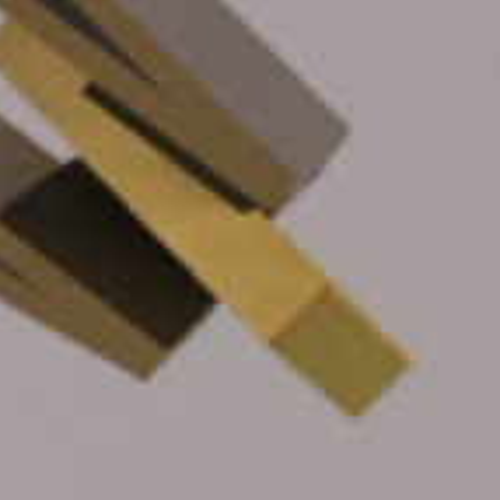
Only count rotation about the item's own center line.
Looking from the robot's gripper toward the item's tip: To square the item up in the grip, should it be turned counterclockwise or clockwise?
Clockwise
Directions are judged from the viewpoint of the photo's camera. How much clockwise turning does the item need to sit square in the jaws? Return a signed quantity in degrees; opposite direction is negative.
-20
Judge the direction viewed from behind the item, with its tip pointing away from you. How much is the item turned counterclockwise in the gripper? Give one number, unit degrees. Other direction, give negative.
20
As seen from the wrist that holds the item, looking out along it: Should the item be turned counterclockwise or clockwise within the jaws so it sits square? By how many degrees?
Clockwise, 20 deg
